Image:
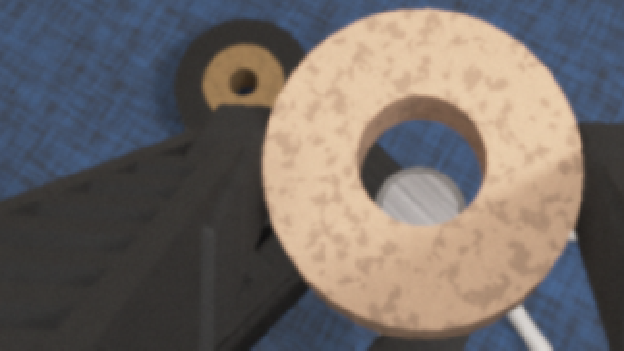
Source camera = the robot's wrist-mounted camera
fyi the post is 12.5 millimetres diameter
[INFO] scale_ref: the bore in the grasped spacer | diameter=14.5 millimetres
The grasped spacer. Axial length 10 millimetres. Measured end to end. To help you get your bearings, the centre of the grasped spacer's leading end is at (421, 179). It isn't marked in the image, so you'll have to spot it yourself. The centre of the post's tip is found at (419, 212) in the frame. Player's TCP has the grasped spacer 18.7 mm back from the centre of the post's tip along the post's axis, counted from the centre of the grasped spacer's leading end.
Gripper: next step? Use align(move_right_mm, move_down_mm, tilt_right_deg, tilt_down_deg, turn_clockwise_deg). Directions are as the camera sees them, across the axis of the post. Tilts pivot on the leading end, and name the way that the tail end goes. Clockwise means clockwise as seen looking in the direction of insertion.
align(0.0, 0.0, 0, 0, 0)
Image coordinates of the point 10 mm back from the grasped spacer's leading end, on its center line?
(421, 159)
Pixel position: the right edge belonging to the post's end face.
(458, 211)
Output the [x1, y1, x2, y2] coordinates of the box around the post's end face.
[381, 173, 458, 251]
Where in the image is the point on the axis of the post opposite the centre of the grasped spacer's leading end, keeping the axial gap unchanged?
(421, 179)
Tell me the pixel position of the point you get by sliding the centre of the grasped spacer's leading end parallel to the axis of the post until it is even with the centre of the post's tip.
(419, 212)
